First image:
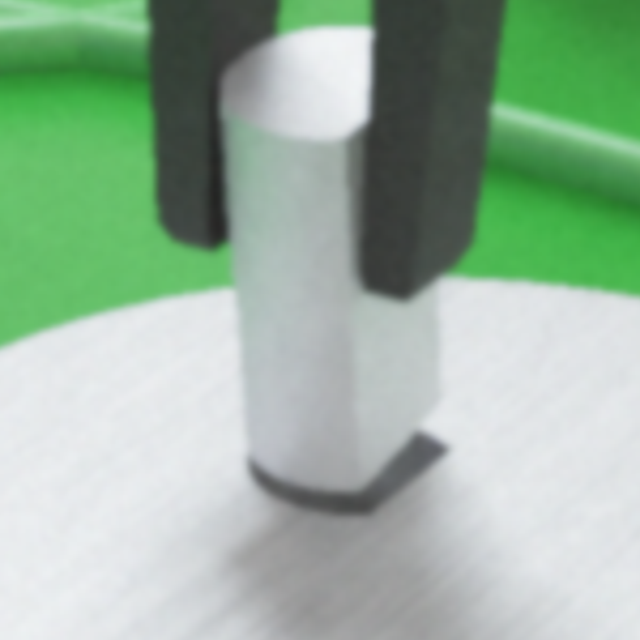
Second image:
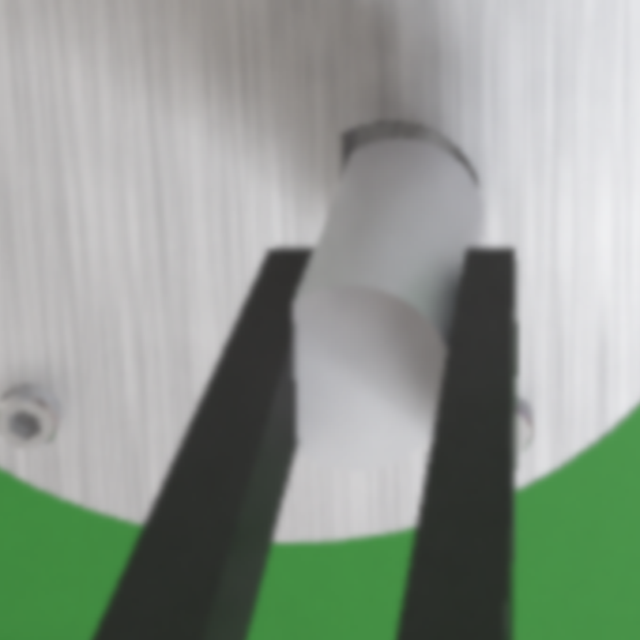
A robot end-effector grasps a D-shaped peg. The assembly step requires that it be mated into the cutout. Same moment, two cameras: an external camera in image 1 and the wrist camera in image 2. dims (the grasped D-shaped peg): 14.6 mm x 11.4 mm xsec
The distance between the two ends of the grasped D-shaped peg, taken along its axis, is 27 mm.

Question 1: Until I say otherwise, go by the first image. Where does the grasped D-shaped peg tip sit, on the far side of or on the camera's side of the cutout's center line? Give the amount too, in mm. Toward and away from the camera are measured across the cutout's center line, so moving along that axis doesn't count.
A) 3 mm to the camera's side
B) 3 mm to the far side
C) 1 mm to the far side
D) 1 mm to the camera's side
C
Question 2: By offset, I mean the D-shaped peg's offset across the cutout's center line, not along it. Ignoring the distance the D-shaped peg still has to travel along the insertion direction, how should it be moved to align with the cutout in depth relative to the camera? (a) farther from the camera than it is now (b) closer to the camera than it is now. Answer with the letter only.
b
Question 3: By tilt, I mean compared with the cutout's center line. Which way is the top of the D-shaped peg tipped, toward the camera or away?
toward
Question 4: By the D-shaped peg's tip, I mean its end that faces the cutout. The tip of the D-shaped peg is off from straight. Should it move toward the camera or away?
toward
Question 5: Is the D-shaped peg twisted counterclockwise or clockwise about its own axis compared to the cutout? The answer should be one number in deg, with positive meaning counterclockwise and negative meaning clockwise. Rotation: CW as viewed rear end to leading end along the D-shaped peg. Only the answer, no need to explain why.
1
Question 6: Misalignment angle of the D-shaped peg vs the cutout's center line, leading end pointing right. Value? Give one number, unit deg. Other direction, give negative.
5
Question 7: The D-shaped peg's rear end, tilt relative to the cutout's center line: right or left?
left
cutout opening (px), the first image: (354, 464)
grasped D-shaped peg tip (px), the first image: (349, 430)
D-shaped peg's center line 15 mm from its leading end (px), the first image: (340, 245)
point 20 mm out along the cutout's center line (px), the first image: (368, 198)
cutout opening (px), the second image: (393, 197)
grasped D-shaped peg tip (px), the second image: (400, 218)
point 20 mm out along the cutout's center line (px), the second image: (358, 341)
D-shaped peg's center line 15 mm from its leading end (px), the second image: (376, 299)
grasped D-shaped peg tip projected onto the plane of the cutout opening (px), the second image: (404, 203)
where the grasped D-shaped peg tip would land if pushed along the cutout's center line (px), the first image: (348, 458)
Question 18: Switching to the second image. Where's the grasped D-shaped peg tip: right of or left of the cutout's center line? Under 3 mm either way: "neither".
neither
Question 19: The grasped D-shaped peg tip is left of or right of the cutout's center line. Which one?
right
